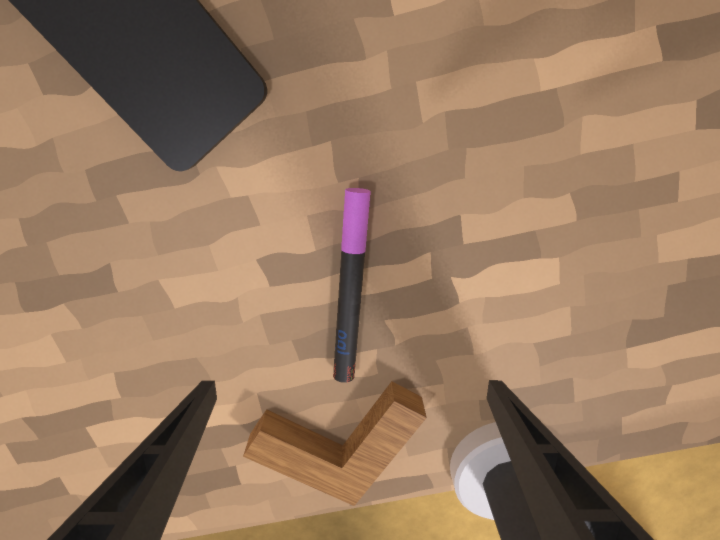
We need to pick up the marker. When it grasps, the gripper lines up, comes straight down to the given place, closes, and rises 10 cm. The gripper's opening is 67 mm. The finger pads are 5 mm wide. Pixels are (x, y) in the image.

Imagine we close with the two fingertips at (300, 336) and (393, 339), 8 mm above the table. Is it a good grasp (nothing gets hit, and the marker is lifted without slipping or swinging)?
Yes
